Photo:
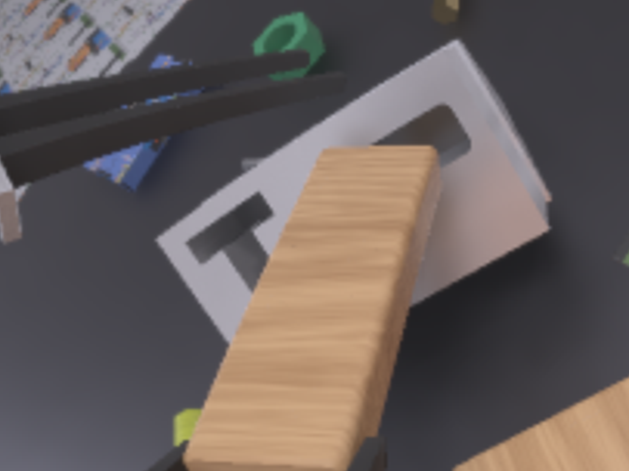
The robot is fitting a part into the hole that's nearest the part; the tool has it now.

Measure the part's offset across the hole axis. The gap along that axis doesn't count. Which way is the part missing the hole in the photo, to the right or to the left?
It's missing it to the left.
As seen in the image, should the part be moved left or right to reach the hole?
Right
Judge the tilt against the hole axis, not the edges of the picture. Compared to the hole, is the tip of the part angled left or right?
Right.
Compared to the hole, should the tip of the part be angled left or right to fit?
Left.
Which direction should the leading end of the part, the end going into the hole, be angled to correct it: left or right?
left
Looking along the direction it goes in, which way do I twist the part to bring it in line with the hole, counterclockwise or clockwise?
Twist it 28° counterclockwise.
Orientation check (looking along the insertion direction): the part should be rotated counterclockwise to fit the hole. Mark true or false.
True
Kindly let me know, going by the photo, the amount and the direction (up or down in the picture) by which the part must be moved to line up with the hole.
Up, 3 mm
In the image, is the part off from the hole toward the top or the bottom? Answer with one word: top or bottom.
bottom
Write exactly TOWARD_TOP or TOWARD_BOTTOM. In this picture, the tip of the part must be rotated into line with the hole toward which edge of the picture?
TOWARD_BOTTOM
